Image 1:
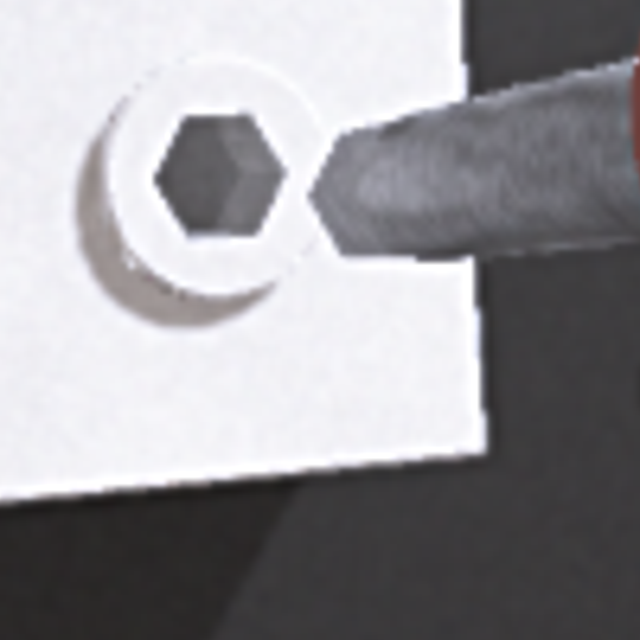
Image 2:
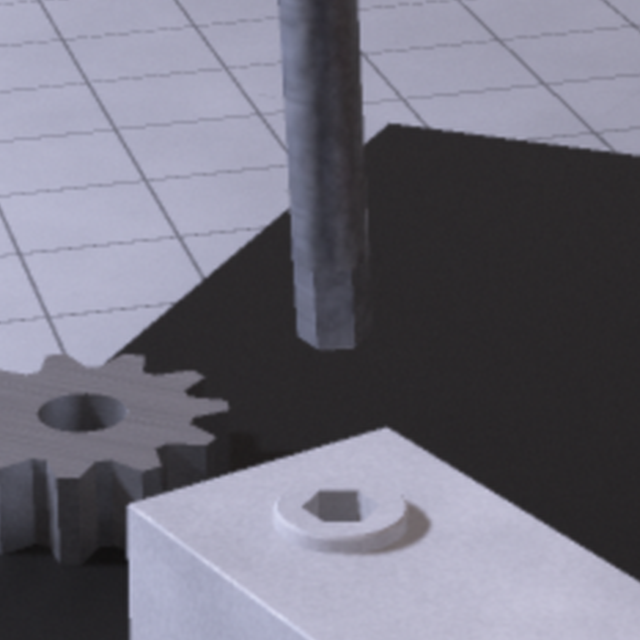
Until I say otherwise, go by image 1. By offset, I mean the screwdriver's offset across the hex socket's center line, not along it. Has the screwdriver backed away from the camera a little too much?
Yes
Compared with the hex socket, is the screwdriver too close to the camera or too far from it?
Too far
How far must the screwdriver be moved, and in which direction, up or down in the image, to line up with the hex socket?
0.7 mm up
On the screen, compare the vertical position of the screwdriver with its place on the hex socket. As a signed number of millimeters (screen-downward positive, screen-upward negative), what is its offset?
+0.7 mm
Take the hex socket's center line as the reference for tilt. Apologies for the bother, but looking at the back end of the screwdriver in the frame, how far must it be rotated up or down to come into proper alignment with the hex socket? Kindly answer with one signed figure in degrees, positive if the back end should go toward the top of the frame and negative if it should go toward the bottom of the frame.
-4°
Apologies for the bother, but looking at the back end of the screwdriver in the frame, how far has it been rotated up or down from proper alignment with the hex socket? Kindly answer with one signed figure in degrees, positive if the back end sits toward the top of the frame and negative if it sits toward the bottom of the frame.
+4°
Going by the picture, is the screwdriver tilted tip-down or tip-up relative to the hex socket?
tip-down
